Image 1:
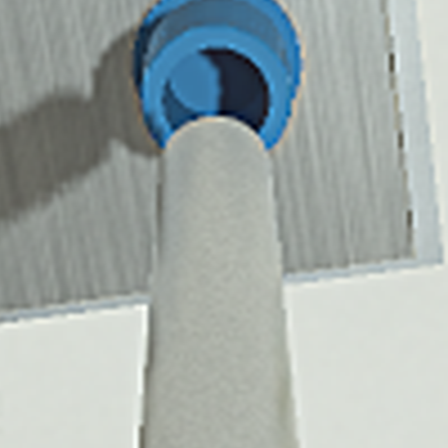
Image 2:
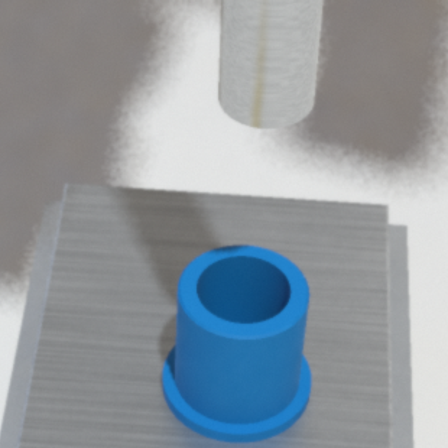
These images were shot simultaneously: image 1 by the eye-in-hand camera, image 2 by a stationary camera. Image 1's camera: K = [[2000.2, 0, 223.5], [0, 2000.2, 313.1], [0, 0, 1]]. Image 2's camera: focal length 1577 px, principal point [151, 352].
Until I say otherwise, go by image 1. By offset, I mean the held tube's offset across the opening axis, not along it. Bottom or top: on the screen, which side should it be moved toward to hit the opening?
bottom
